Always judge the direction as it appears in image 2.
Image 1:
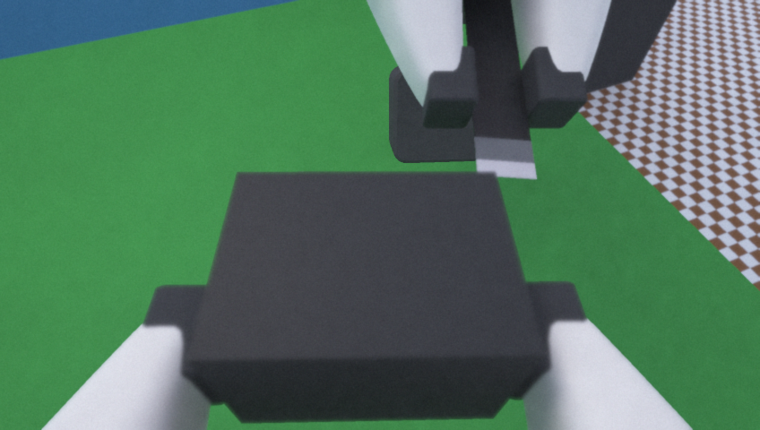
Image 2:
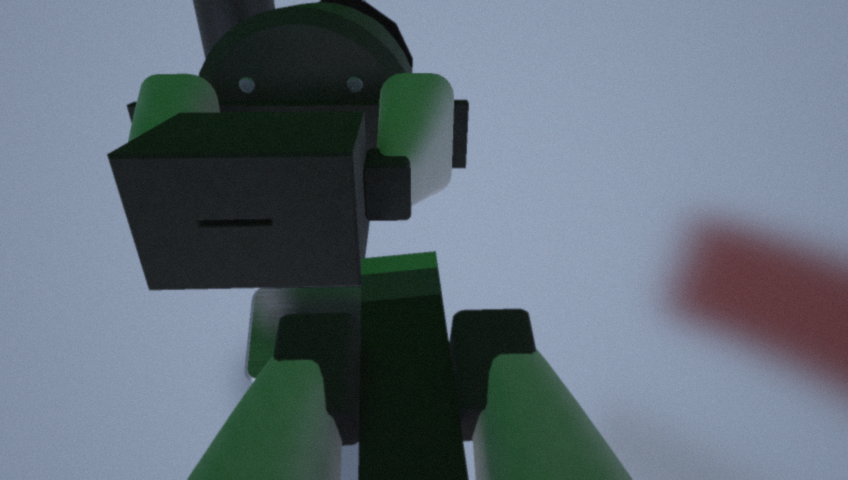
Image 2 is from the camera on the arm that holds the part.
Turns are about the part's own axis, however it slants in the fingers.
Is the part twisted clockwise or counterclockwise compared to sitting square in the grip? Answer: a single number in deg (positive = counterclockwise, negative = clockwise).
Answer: 4
